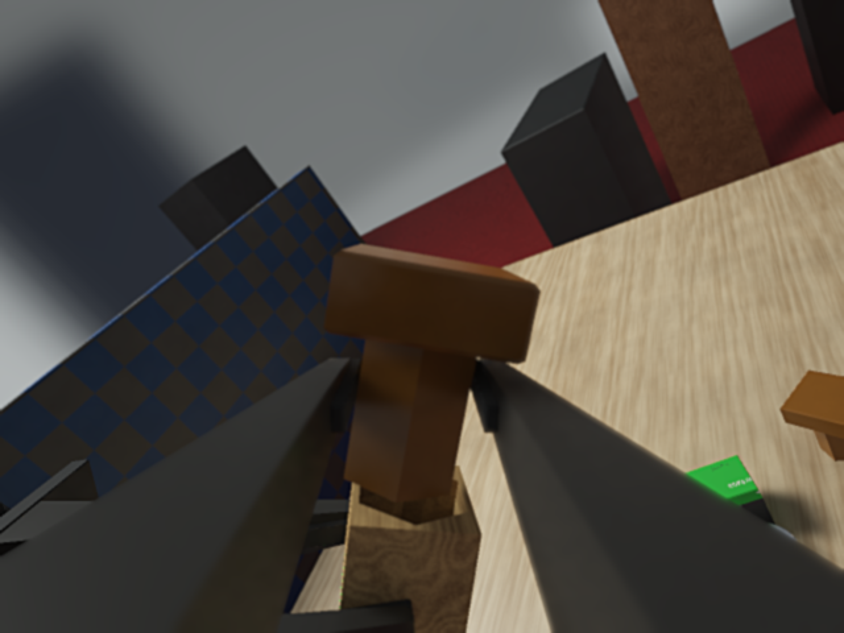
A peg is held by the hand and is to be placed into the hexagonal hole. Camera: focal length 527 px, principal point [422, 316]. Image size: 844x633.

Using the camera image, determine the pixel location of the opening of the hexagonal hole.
[411, 491]
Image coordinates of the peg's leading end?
[398, 472]
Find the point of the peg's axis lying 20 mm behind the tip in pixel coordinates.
[413, 385]
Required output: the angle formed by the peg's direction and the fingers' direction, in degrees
91
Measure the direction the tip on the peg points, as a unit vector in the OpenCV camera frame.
[-0.17, 0.97, 0.16]
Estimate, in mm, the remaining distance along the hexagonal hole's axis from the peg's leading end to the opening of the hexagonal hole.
4.2 mm
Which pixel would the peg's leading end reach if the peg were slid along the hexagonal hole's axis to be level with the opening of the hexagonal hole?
[395, 490]
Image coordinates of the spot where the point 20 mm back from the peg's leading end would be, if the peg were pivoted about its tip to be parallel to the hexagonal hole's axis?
[409, 384]
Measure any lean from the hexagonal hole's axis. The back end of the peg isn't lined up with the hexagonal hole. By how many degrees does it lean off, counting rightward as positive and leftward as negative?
+2°
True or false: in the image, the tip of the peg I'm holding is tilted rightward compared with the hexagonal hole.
False
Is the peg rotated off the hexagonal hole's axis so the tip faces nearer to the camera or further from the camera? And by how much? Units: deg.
0°
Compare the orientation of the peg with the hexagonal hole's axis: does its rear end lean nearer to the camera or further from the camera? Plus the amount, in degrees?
0°
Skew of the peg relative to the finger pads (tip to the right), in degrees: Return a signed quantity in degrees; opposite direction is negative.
-9
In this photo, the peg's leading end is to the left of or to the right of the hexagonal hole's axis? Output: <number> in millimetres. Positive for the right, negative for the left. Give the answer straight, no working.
-3.5
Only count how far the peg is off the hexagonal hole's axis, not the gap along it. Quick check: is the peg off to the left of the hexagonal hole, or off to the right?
It's off to the left.
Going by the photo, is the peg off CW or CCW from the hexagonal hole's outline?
It's off 4° CW.
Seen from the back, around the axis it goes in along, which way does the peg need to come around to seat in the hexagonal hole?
Counterclockwise
